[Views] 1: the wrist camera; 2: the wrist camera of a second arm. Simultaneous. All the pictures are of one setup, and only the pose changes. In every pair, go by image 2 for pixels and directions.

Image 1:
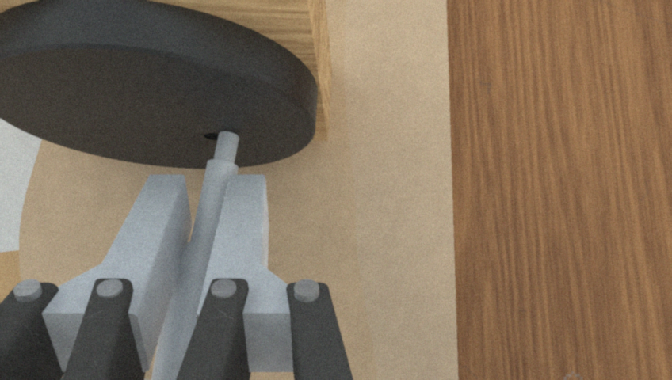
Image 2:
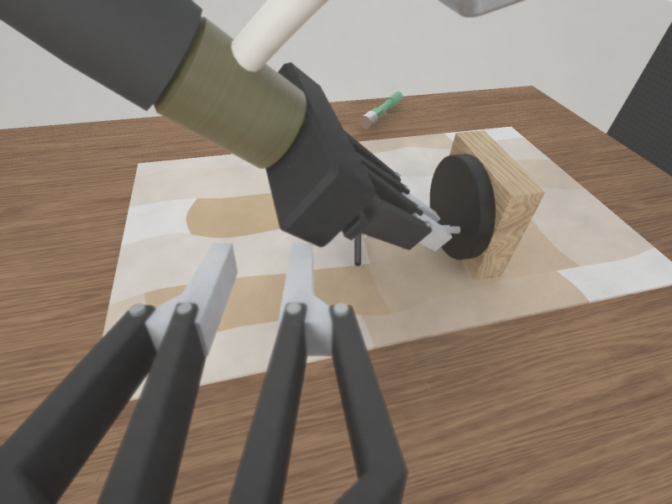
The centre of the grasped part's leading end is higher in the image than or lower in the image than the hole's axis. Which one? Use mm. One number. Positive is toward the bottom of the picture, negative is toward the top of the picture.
+1.1
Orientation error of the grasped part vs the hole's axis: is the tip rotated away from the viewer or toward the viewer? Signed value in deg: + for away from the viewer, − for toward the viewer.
-2.1
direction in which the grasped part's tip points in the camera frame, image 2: [0.99, -0.03, 0.14]

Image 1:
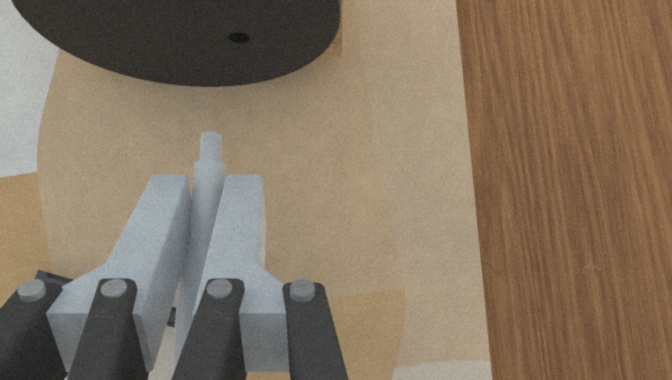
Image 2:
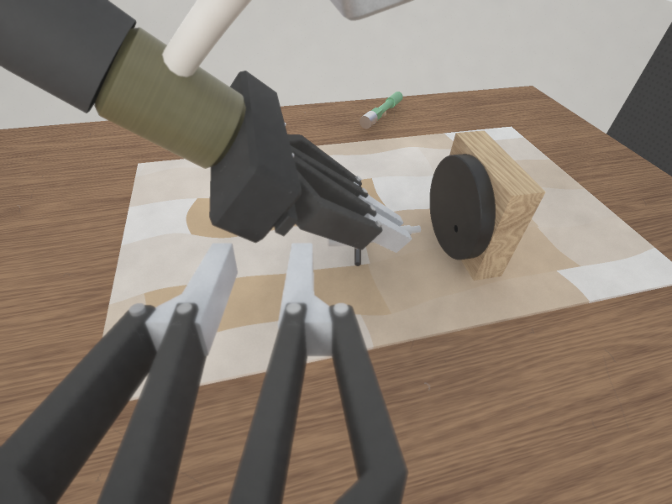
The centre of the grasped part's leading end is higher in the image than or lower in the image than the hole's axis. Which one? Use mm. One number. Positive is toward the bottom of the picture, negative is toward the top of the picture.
-3.2
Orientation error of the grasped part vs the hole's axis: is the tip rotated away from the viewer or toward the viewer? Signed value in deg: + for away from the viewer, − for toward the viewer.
+0.8
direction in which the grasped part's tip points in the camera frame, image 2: [0.97, -0.13, 0.19]

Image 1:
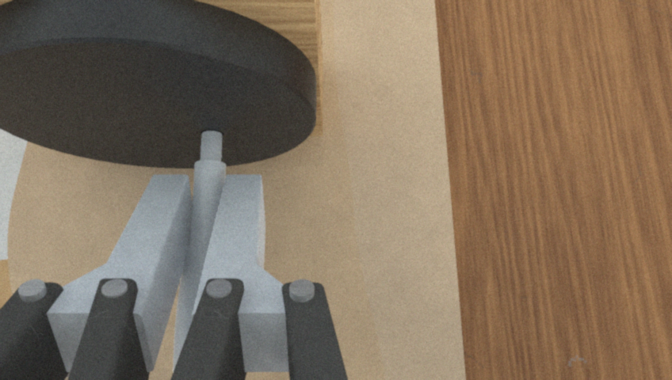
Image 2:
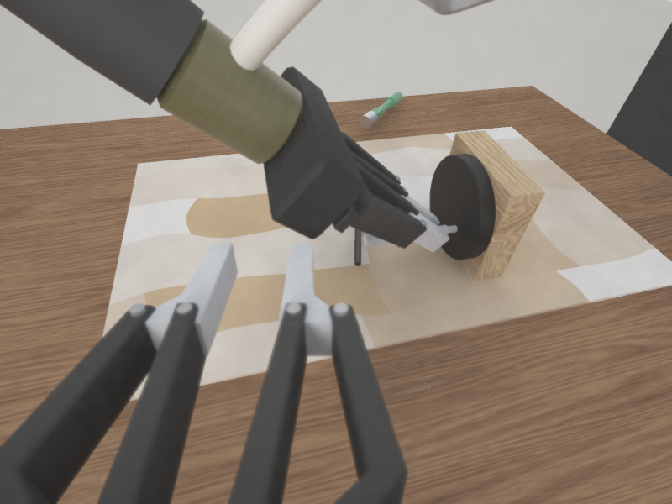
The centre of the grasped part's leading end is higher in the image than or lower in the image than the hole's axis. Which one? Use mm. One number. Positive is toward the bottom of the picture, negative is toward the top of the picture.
0.0
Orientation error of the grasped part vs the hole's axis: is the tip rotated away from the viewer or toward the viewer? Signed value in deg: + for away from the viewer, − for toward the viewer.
0.0
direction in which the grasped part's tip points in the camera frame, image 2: [0.98, -0.13, 0.17]

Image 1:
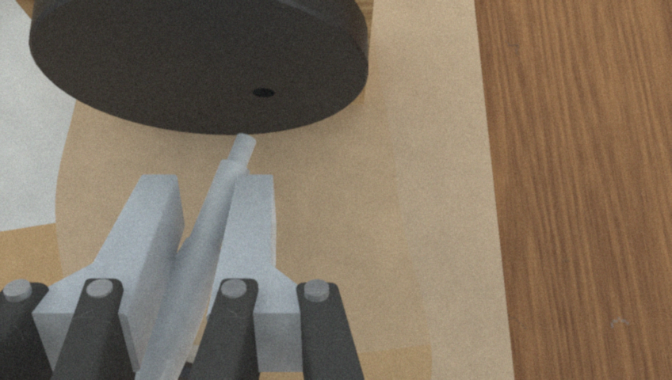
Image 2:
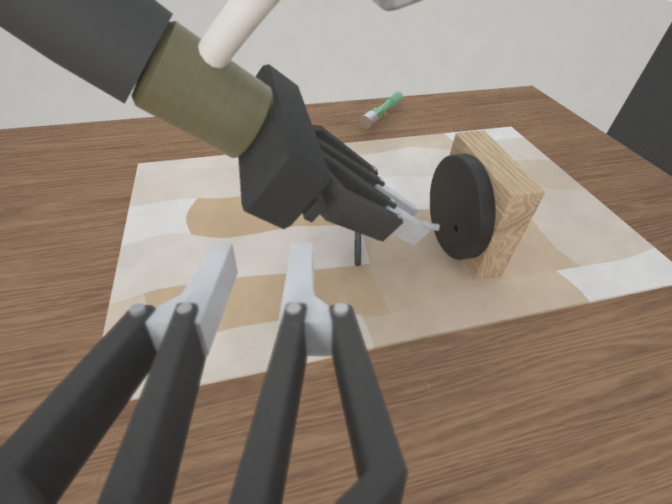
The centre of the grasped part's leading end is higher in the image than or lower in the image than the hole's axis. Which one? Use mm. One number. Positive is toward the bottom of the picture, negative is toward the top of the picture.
-2.4
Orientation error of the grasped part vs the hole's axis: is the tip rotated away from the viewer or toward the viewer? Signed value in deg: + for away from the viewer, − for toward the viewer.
-13.2
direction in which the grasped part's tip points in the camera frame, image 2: [0.99, 0.11, -0.05]

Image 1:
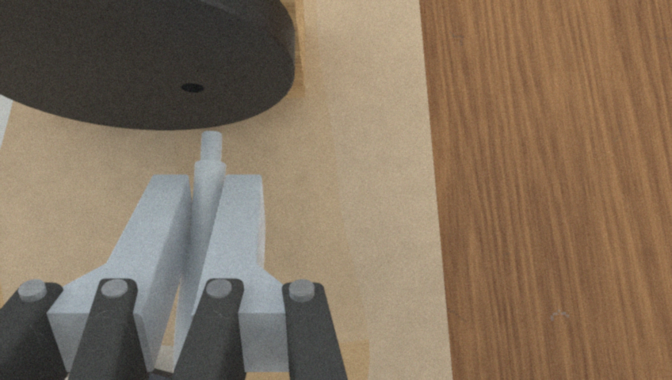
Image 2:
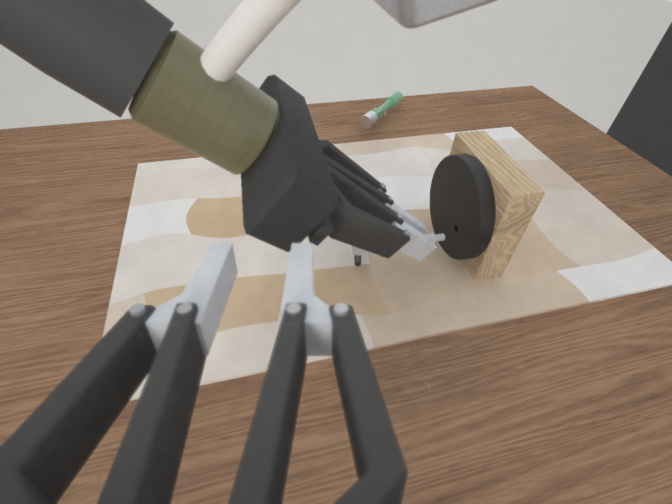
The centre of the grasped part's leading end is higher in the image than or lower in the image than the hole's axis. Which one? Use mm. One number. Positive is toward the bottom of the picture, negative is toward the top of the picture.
+4.9
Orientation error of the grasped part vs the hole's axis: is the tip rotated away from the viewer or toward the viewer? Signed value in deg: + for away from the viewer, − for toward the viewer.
-0.7
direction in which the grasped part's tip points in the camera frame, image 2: [0.98, -0.13, 0.16]

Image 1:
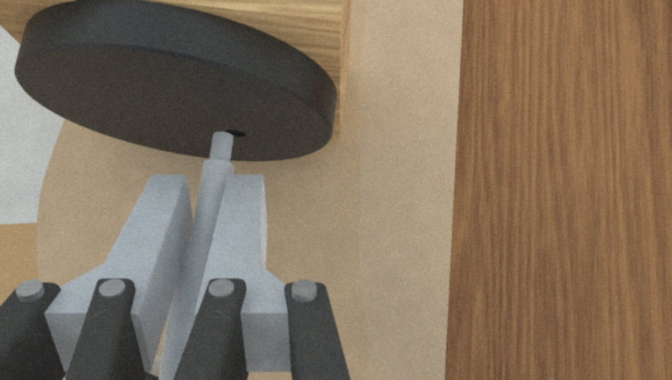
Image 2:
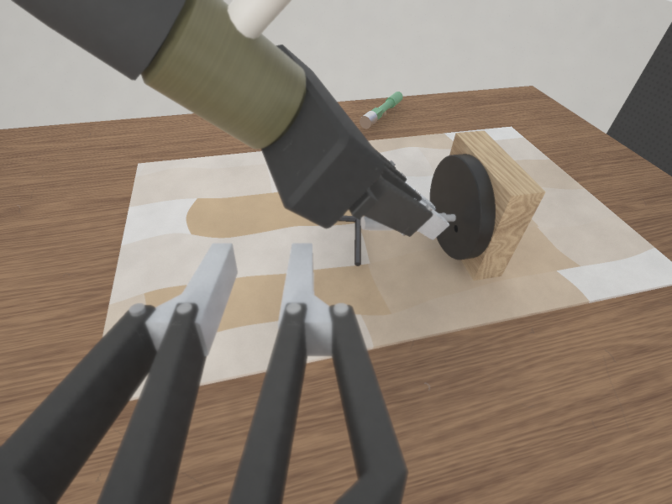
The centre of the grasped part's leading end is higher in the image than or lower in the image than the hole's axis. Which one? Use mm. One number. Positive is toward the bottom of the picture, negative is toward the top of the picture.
-8.1
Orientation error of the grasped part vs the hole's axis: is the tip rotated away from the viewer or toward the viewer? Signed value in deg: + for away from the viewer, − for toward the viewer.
+6.0
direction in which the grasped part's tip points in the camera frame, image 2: [0.96, -0.08, 0.27]
